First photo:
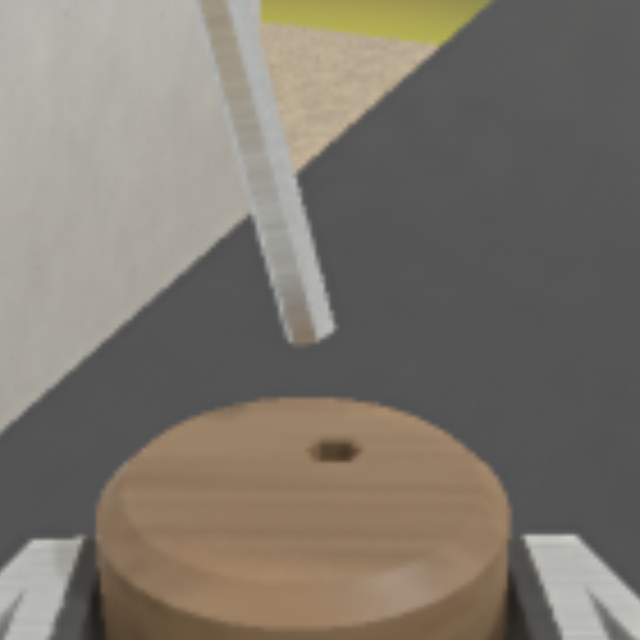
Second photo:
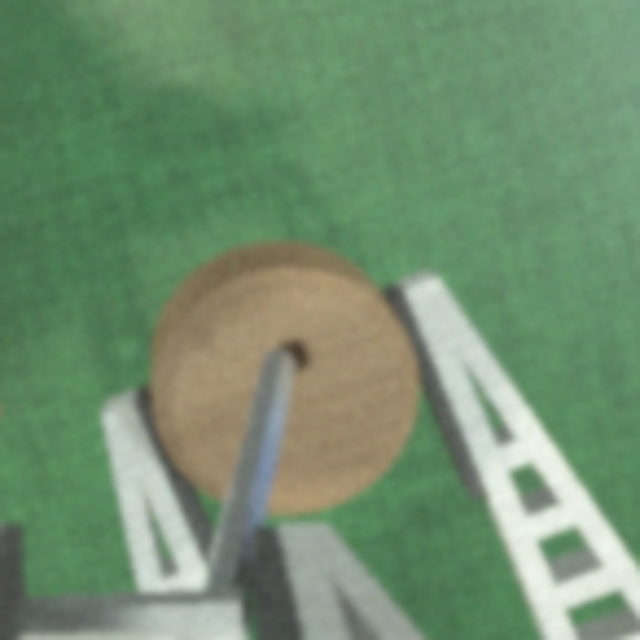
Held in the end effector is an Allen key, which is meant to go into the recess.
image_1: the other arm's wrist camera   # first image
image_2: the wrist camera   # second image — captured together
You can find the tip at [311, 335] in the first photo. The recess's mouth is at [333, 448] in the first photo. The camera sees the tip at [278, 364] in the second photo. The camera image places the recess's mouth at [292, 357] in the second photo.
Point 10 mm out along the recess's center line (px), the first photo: [332, 347]
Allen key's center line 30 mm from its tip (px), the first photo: [224, 11]
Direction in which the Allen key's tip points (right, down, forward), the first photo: [0.25, 0.88, 0.40]
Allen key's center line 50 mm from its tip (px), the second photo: [226, 590]
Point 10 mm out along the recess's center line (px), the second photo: [302, 385]
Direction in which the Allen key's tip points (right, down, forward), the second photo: [0.21, -0.38, 0.90]
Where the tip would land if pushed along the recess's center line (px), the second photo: [269, 338]
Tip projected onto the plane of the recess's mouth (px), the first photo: [312, 428]
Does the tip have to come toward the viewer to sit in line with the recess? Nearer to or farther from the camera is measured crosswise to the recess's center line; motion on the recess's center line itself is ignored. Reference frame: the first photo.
Yes
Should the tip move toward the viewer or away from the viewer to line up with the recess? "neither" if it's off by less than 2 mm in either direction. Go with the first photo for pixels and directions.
Toward
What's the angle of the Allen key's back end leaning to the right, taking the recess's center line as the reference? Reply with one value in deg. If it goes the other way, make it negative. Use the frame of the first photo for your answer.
-13
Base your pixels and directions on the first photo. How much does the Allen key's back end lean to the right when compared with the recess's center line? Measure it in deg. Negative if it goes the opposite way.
-13
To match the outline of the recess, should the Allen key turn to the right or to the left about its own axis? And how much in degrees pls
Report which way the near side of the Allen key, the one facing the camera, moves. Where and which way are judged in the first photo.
Can't tell exactly from this view: probably between 5° left and 26° right. I'd look again from closer, or from another side.
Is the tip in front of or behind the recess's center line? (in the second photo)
In front
